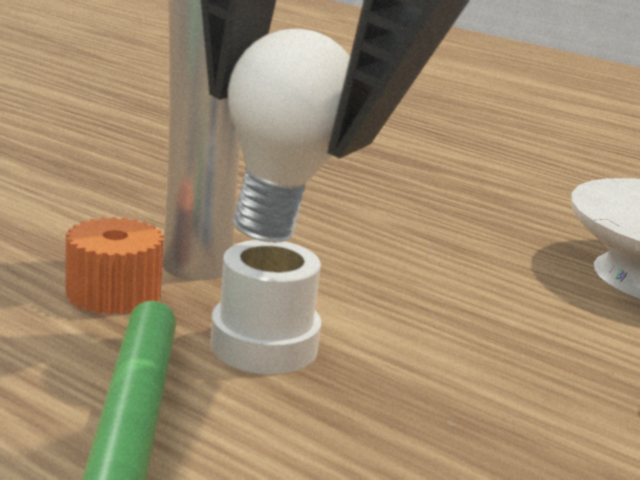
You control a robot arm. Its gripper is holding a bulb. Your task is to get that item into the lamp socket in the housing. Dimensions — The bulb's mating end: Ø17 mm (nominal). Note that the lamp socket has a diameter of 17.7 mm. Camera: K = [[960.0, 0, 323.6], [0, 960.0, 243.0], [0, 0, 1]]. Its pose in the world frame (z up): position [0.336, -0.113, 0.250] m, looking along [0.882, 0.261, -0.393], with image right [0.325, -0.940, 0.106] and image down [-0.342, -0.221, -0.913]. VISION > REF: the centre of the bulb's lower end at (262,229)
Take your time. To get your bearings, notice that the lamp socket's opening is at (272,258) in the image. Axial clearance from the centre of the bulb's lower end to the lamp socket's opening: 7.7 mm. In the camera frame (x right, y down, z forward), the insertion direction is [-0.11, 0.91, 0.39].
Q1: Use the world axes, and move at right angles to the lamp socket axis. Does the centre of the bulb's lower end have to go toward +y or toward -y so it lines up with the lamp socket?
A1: -y
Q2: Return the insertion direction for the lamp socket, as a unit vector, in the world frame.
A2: [0.00, 0.00, -1.00]
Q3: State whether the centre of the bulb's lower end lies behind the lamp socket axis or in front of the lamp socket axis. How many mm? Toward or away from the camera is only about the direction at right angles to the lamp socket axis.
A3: 1.6 mm behind
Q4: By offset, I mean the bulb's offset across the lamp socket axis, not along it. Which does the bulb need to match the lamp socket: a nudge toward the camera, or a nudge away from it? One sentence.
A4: It needs a nudge toward the camera.
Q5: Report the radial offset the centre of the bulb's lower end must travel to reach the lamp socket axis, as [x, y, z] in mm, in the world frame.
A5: [-0.3, -3.7, 0.0]
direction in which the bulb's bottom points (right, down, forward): [-0.25, 0.88, 0.41]
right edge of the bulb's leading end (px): (290,235)
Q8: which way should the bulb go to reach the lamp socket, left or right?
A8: right
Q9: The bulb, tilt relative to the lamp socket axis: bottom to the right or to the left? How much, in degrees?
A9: 8° left
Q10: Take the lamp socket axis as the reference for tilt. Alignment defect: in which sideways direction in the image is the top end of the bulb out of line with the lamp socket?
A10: Right
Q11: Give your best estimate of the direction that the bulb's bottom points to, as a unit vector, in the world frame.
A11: [-0.02, 0.15, -0.99]
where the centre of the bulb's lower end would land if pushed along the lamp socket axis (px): (260,255)
